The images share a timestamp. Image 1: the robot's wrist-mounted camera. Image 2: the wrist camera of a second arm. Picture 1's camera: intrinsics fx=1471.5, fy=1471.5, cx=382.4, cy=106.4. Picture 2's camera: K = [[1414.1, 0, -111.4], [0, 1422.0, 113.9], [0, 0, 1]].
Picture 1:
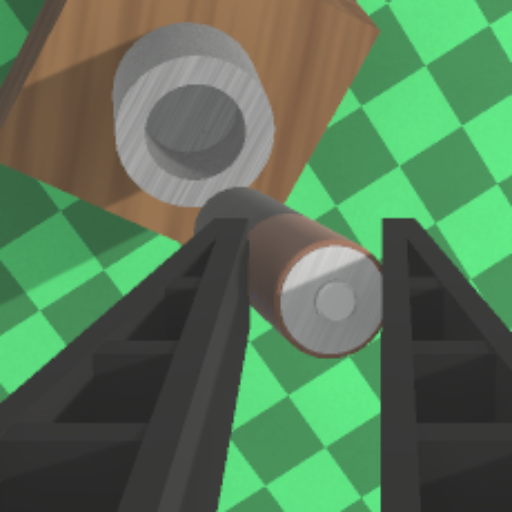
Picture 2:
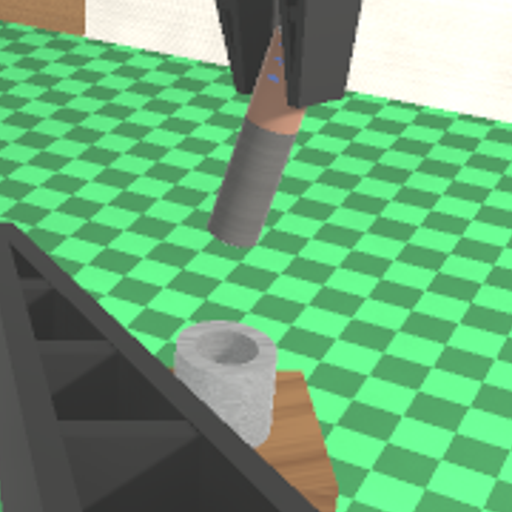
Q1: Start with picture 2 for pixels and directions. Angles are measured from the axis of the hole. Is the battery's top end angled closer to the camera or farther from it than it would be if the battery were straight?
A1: It's angled farther from the camera.

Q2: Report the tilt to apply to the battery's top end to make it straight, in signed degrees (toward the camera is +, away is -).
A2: +4°

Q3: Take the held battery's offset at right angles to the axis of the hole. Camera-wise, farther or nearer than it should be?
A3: Nearer

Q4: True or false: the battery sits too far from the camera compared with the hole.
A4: False
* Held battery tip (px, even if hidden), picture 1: (238, 231)
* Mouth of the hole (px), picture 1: (195, 132)
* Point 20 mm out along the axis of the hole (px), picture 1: (207, 181)
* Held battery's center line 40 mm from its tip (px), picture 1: (322, 292)
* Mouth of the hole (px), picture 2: (226, 347)
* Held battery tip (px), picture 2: (231, 235)
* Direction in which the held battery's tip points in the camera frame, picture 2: [-0.22, 0.90, 0.39]
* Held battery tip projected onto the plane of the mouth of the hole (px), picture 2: (222, 357)
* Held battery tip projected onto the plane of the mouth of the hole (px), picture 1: (217, 154)

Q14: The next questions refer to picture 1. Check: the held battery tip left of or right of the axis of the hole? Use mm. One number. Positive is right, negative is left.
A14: +2.1

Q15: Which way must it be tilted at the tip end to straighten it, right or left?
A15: right

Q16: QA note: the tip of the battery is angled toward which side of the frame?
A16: Left
